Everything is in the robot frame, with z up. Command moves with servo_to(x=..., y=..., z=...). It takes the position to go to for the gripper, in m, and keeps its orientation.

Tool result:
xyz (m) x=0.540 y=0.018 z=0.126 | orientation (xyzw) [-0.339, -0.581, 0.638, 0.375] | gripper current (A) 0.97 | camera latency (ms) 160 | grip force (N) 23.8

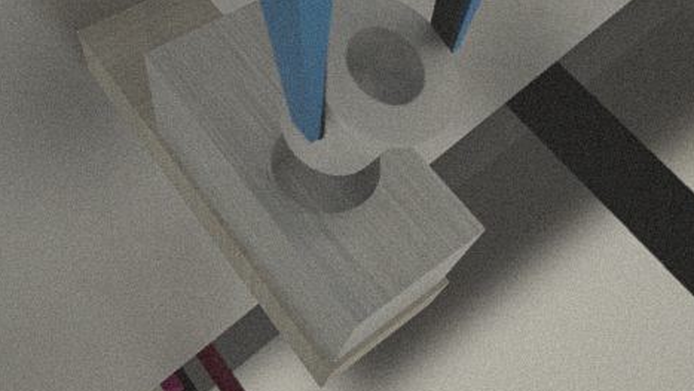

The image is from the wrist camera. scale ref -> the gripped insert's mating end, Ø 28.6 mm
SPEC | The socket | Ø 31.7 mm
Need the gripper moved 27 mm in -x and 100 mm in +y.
servo_to(x=0.513, y=0.118, z=0.126)
